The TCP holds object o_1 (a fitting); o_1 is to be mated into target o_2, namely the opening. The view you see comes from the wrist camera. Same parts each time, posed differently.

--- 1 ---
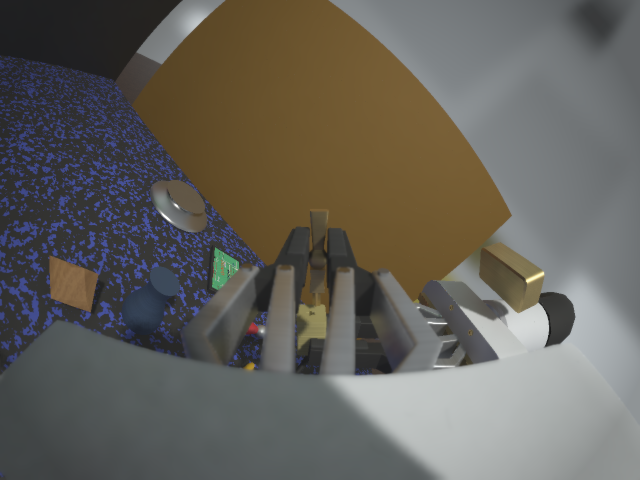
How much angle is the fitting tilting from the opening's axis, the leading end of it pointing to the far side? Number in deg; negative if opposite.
1
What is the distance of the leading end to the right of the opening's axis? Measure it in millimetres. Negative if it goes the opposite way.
3
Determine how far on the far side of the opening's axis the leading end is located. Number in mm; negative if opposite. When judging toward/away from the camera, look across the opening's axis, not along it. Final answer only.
3
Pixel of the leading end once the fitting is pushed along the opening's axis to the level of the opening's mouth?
(316, 310)

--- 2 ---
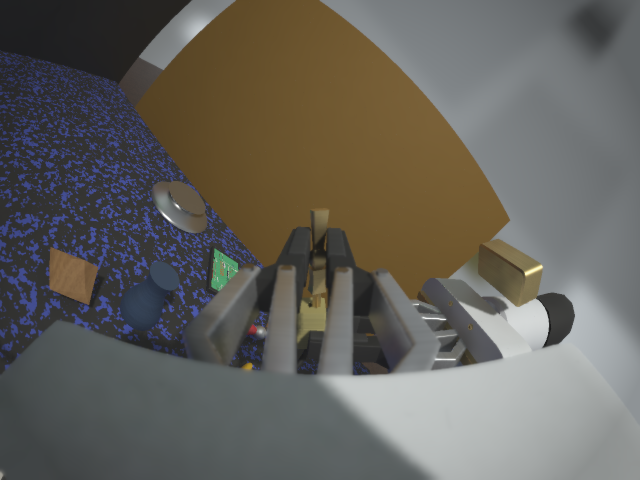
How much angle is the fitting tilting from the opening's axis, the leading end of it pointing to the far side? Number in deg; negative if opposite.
0
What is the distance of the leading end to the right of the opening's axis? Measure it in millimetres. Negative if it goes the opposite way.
4
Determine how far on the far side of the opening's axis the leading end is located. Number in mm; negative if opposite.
-1
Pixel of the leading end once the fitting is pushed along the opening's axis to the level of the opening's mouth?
(316, 306)

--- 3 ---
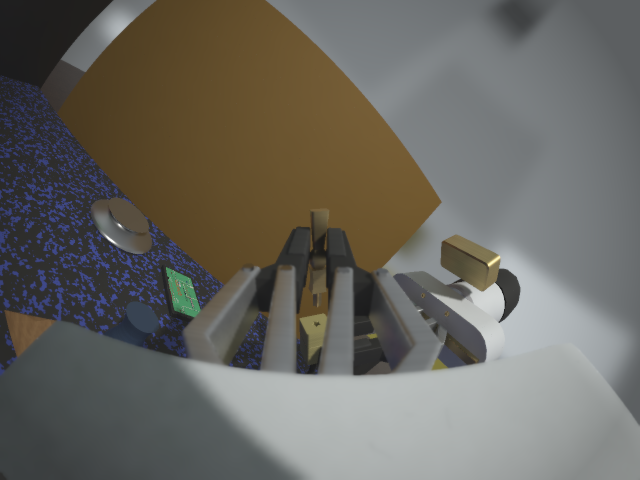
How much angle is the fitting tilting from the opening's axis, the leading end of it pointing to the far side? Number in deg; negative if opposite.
0
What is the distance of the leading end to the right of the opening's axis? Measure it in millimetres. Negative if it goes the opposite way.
0
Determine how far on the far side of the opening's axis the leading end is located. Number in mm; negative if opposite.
0
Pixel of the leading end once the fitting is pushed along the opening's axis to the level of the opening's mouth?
(316, 323)

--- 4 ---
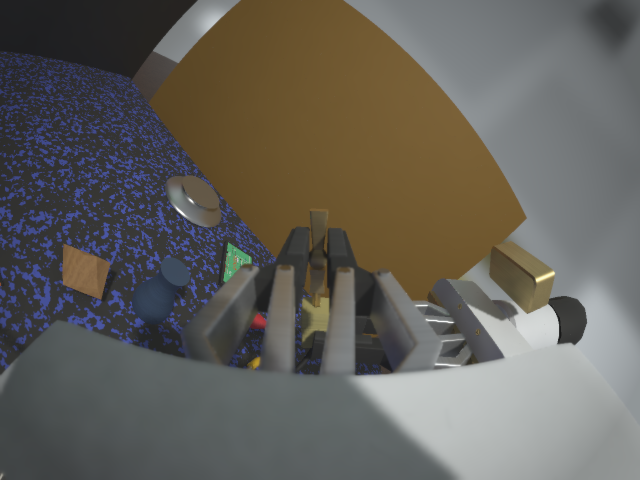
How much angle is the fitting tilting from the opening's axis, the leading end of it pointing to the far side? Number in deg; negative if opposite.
0
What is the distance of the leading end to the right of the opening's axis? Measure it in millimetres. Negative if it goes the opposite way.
0
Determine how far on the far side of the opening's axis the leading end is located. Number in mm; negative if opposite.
0
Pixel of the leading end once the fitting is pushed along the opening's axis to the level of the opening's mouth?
(316, 305)

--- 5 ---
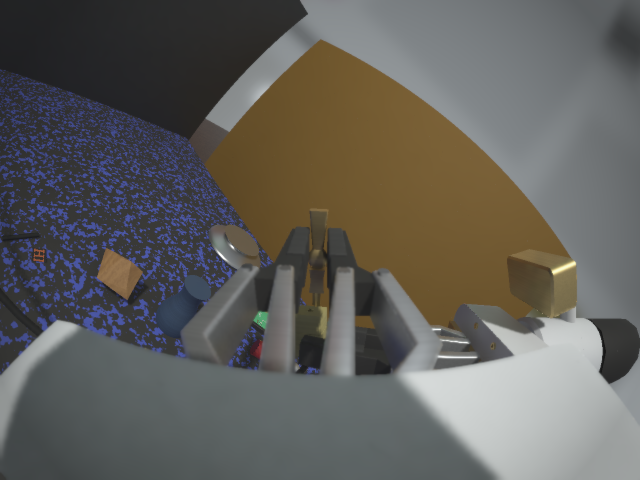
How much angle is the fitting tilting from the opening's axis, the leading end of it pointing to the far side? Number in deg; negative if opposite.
17
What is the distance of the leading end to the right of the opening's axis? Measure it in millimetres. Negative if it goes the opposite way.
4
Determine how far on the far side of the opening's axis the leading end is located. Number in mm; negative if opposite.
2
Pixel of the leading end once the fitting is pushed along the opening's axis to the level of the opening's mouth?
(316, 309)

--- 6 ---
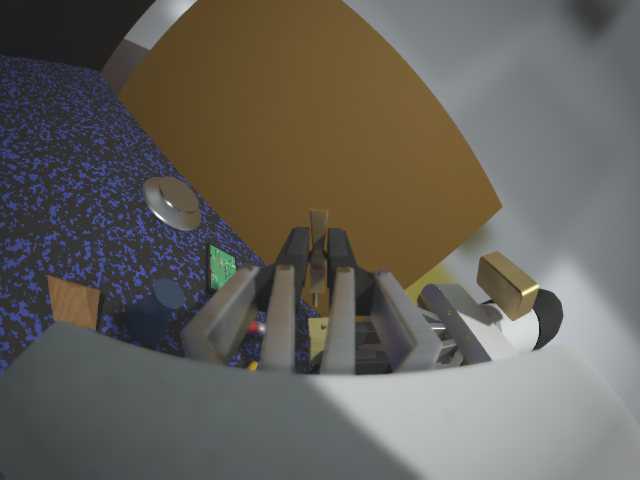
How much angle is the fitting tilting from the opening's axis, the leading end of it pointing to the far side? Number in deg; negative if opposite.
-4
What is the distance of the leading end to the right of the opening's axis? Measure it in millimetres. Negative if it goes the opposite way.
-5
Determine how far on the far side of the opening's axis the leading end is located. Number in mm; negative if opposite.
3
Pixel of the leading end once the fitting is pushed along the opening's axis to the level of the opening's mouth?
(315, 323)

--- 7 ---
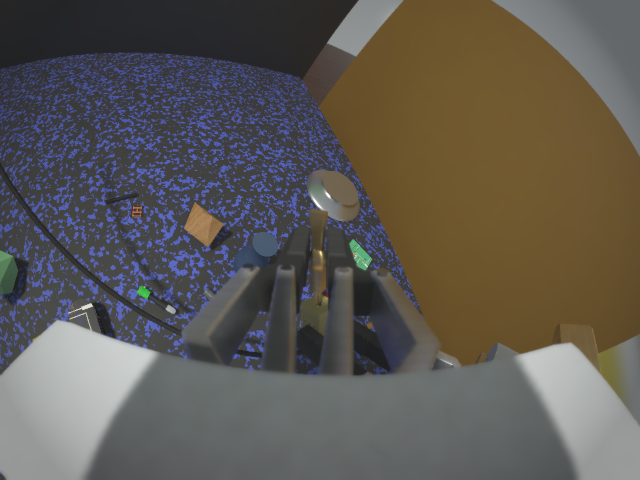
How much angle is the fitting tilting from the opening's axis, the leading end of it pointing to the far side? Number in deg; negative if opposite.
5
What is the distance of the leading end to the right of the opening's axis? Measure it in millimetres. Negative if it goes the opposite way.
-1
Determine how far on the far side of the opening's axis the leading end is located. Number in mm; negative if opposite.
-4
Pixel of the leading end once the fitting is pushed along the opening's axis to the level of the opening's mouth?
(317, 306)

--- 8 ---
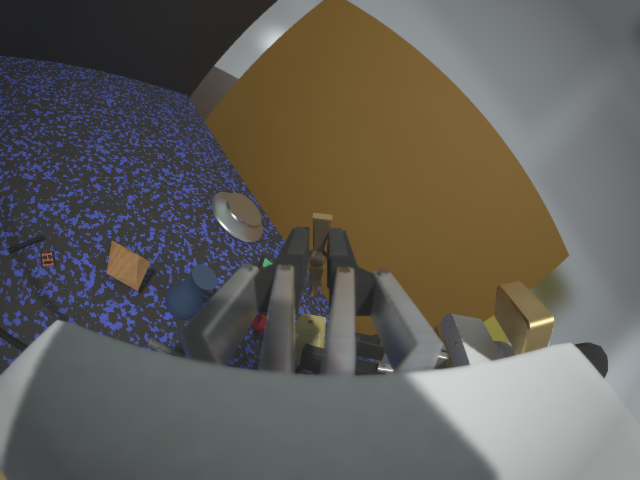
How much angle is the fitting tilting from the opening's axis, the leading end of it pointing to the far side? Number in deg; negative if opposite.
21
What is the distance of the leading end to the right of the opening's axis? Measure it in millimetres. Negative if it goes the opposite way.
1
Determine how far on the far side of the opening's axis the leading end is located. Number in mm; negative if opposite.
1
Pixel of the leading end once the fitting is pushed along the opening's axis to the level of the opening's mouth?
(312, 320)
